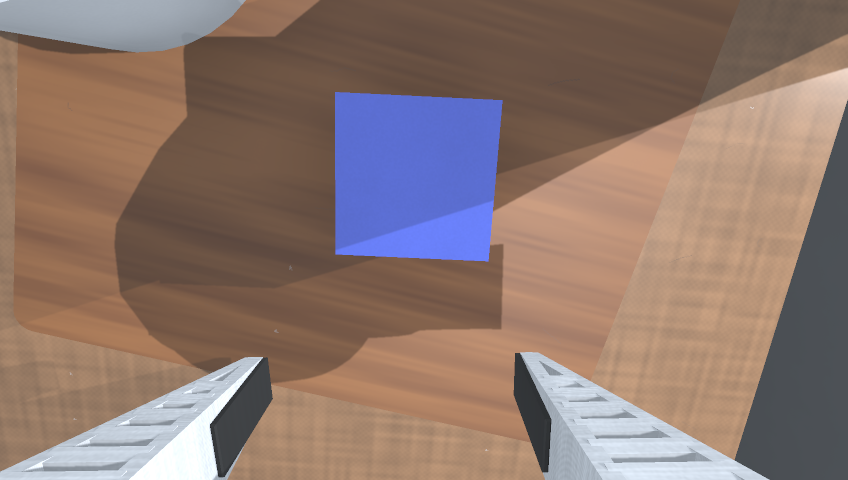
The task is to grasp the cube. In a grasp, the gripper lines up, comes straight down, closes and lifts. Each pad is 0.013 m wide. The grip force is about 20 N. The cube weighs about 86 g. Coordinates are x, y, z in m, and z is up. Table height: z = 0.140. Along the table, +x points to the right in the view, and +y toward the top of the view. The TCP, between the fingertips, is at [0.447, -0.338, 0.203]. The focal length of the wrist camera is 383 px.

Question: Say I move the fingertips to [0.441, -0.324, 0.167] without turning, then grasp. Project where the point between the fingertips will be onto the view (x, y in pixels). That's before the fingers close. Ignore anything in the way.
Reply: [381, 283]

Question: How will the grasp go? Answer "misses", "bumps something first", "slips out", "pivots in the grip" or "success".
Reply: misses

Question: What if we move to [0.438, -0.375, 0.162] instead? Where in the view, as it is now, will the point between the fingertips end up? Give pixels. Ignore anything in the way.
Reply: [378, 401]

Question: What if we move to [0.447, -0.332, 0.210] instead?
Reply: [389, 369]

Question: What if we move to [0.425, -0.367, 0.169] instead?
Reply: [341, 395]

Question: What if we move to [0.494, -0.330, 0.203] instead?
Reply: [566, 351]
